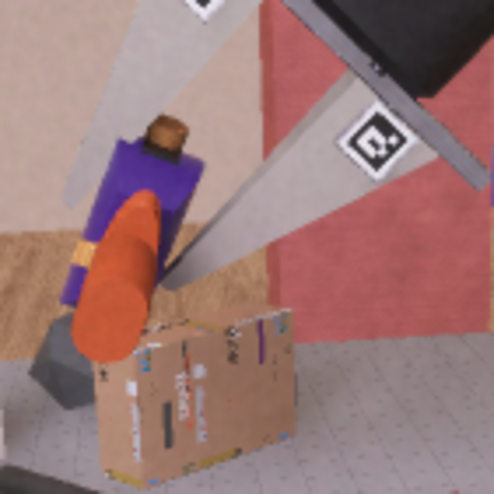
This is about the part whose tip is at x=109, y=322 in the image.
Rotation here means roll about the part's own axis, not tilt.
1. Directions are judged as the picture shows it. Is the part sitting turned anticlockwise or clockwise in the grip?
anticlockwise
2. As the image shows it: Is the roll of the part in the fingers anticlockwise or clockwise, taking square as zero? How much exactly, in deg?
anticlockwise, 21.1 deg
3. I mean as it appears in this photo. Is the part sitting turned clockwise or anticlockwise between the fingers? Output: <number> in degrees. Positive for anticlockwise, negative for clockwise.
21.1
